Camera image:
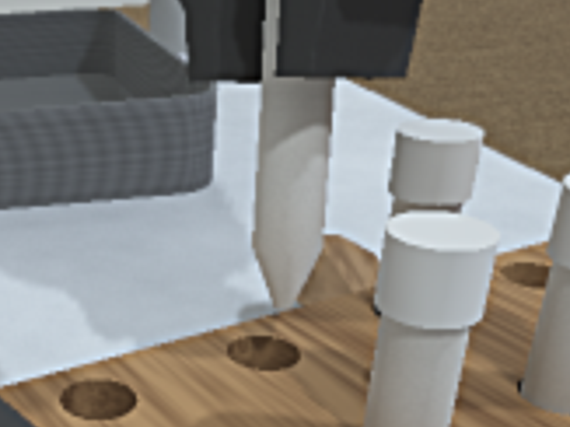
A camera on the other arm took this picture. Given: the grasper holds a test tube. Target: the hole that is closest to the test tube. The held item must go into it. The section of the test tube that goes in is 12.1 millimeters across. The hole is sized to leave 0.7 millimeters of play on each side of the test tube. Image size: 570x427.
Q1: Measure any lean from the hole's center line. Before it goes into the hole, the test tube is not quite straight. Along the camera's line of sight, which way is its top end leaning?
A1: Away from the camera

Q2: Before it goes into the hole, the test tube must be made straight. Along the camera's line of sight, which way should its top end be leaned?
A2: Toward the camera

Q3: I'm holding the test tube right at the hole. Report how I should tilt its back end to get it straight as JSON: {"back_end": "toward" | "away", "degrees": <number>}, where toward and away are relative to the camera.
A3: {"back_end": "toward", "degrees": 16}

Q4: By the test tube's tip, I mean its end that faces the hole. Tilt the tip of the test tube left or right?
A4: Left

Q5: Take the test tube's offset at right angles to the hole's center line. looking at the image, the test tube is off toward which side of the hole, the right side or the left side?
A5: the right side
